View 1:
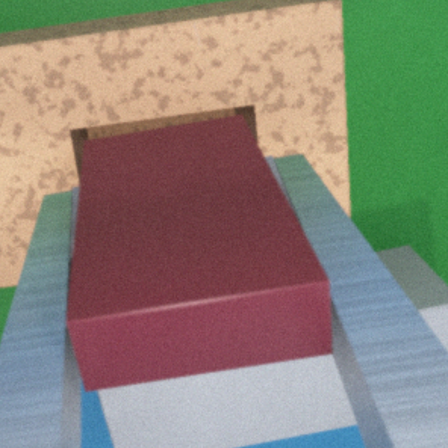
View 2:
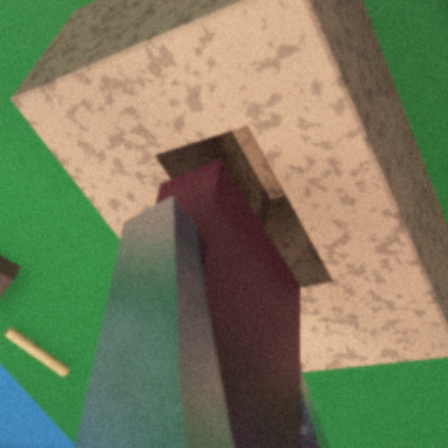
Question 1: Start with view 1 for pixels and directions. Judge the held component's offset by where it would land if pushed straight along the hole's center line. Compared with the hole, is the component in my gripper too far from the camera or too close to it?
It's too close to the camera.
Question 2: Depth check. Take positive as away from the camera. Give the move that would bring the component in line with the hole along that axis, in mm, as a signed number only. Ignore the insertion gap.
+2.6
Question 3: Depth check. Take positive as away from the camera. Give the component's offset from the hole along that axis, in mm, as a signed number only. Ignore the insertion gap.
-2.6
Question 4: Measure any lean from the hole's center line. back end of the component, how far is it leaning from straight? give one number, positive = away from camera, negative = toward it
+7.7°
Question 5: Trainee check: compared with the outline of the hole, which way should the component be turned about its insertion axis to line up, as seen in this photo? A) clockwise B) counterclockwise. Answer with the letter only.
A
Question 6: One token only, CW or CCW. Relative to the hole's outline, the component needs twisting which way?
CW
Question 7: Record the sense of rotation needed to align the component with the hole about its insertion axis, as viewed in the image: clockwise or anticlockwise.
clockwise
